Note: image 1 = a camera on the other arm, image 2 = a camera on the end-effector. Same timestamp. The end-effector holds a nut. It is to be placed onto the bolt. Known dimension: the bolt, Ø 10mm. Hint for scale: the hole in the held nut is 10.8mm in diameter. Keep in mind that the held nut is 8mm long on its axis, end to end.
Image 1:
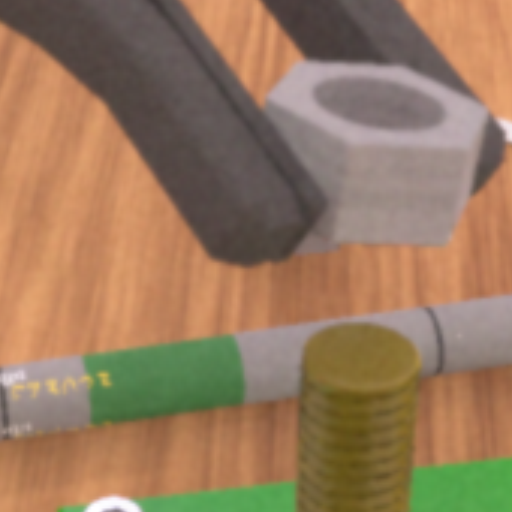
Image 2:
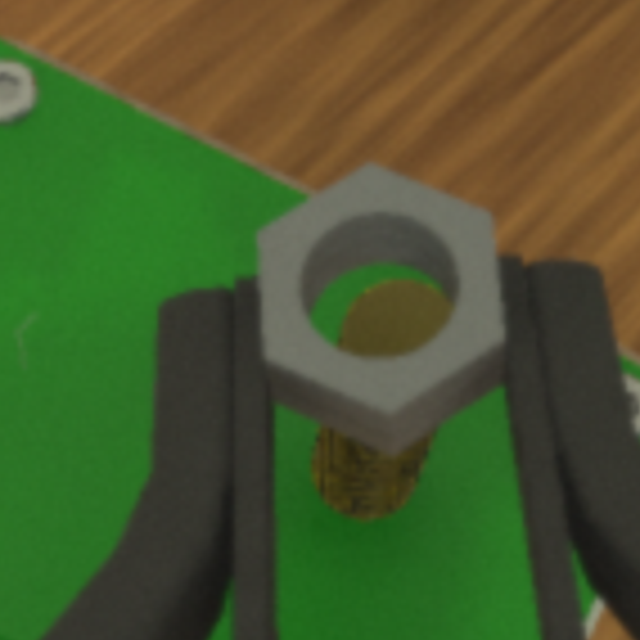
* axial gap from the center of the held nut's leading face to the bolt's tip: 1.16 cm
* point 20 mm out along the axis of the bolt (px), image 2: (435, 238)
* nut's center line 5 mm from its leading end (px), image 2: (381, 305)

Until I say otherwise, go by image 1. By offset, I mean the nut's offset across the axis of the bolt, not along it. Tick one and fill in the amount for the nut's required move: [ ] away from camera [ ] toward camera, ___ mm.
Toward camera, 4.7 mm

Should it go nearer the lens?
Yes
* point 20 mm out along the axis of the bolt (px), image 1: (373, 130)
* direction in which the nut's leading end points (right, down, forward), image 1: [-0.13, 0.90, 0.42]
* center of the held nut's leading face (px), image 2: (383, 333)
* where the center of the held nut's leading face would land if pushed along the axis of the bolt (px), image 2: (368, 385)

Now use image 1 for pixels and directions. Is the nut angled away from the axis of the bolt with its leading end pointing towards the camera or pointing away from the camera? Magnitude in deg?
towards, 3.0°

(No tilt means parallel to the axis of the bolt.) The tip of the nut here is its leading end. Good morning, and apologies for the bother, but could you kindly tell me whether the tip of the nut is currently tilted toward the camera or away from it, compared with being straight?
Toward
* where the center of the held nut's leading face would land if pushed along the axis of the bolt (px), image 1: (353, 320)
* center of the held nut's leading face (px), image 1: (360, 199)
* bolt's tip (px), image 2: (404, 336)
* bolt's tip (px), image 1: (361, 352)
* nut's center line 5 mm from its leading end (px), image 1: (371, 143)
